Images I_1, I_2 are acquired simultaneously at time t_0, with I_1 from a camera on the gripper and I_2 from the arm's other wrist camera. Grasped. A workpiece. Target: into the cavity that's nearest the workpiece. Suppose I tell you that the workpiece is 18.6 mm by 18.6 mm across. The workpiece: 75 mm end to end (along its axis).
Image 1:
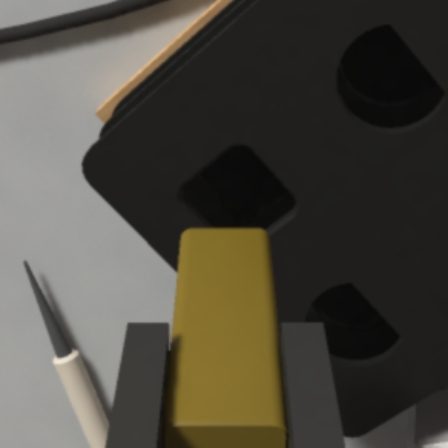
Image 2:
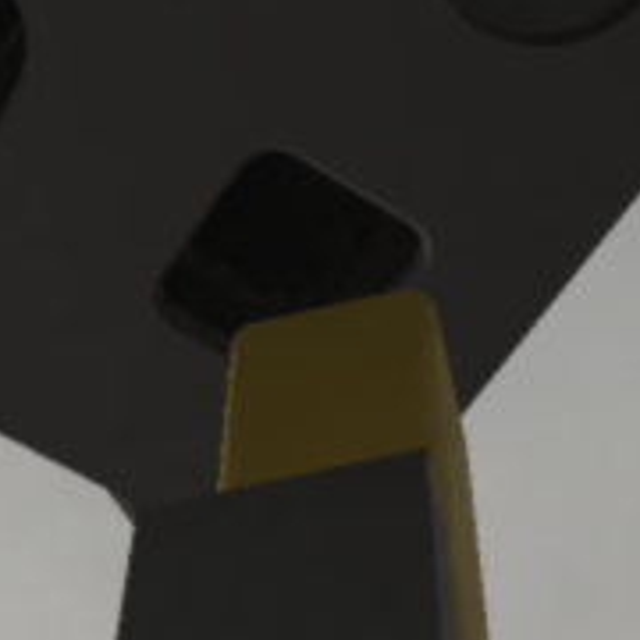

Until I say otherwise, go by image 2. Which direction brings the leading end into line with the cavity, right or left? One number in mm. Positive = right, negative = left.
-3.3
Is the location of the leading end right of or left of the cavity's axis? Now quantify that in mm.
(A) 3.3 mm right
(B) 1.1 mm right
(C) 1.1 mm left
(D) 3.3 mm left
A
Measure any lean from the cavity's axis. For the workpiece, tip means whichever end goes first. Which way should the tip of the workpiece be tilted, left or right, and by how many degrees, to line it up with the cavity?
Left, 4 degrees
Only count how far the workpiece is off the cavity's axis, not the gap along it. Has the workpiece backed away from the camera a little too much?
No
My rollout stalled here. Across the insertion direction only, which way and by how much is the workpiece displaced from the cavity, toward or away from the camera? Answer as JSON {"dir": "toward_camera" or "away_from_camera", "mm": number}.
{"dir": "toward_camera", "mm": 0.8}
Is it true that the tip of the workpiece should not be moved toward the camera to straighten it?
No
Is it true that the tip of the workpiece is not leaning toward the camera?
Yes
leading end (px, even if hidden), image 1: [225, 268]
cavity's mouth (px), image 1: [237, 200]
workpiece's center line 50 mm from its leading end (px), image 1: [225, 388]
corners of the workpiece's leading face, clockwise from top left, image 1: [182, 229], [267, 229], [266, 305], [184, 305]
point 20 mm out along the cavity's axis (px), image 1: [226, 239]
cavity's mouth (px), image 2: [292, 275]
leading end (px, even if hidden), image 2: [351, 397]
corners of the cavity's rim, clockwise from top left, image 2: [264, 140], [439, 244], [319, 401], [146, 305]
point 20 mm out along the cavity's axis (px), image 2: [310, 372]
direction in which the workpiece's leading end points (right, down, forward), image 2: [0.00, -0.46, 0.89]
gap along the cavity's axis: 27.2 mm
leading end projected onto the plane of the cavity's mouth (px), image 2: [323, 262]
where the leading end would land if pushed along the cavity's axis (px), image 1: [240, 213]
